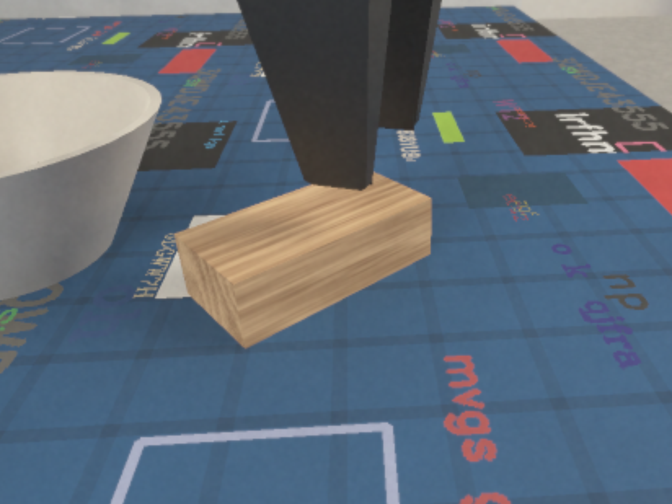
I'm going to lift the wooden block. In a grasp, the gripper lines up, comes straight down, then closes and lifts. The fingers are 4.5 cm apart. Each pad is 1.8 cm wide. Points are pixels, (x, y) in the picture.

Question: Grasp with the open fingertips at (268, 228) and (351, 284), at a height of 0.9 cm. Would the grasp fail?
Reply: No.
